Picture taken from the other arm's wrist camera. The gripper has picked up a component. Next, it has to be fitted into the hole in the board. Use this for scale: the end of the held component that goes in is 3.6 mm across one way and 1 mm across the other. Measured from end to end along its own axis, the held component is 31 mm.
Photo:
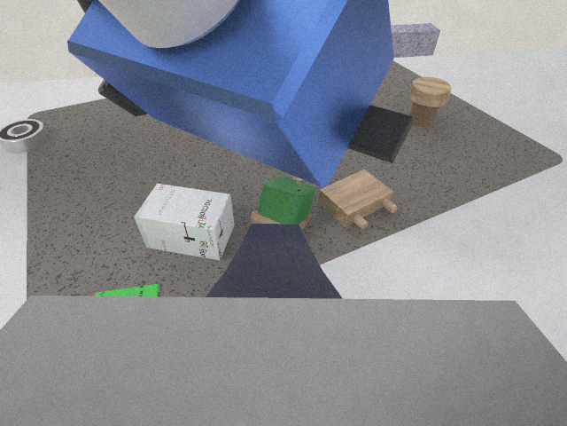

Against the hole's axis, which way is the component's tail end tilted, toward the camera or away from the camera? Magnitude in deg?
Unclear from this view: somewhere between 41° toward and 2° away. I'd look again from closer, or from another side.
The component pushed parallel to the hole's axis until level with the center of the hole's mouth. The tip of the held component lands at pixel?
(296, 191)
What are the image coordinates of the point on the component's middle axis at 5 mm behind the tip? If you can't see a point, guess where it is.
(299, 179)
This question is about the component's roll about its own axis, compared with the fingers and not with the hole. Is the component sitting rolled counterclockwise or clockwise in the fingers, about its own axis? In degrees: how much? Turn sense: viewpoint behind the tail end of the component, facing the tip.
Unclear from this view: somewhere between 7° clockwise and 72° counterclockwise. A closer look or another angle would help.
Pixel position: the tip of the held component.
(297, 186)
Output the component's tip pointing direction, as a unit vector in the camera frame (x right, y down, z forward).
[-0.14, 0.91, 0.40]
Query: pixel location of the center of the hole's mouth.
(298, 190)
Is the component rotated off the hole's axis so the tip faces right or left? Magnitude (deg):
Can't tell exactly from this view: probably between 21° left and 8° right. I'd look again from closer, or from another side.
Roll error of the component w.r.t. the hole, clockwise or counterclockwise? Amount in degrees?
Hard to tell from this view: somewhere between 56° clockwise and 23° counterclockwise. I'd look again from closer, or from another side.
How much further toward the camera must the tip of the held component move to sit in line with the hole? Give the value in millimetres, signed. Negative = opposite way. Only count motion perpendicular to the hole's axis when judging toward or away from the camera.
-3.1
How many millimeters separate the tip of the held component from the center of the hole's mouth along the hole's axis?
2.8 mm
